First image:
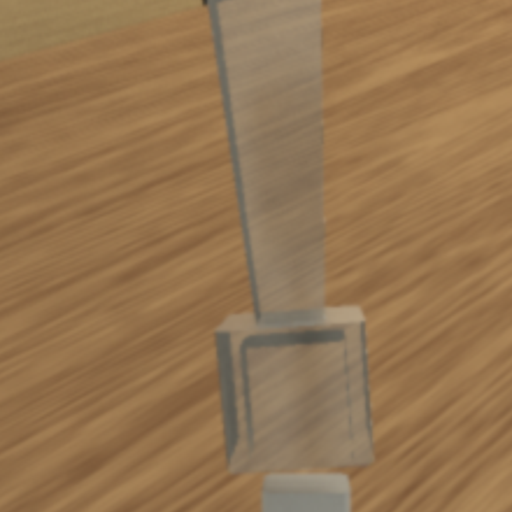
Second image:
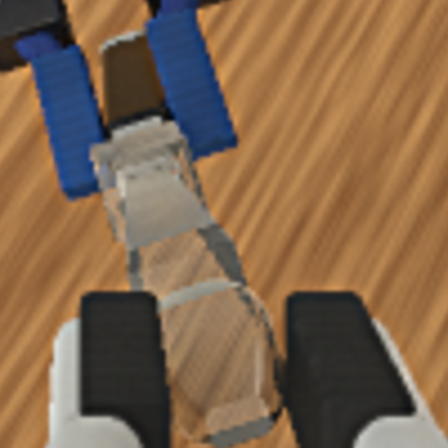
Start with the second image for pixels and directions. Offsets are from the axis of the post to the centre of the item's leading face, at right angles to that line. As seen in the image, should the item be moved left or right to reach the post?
Right
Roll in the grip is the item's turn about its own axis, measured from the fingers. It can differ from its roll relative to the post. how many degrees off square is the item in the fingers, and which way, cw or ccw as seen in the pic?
17° ccw
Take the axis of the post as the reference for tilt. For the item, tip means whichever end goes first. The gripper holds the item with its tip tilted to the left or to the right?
The tip is tilted to the left.
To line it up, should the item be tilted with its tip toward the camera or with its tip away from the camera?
Tilt it 5° with its tip toward the camera.
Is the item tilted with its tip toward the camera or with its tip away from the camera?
It's tilted 5° with its tip away from the camera.
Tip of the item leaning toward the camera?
No
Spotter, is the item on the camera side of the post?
Yes
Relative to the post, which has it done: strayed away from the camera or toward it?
toward
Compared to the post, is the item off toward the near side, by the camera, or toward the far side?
Toward the near side, 5.7 mm.
